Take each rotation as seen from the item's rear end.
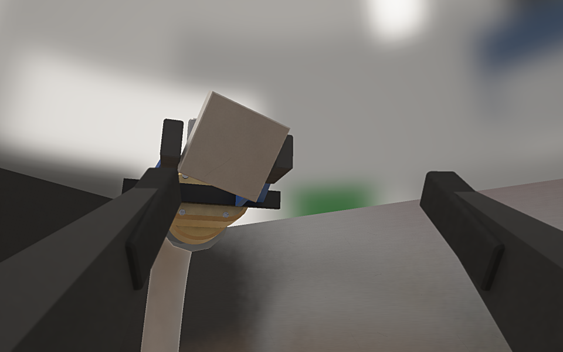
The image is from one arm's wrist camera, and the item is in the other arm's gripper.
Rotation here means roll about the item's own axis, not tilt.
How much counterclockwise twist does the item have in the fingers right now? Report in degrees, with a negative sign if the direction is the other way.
+16.8
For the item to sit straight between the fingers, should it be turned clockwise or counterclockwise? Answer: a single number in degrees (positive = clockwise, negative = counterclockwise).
+16.8
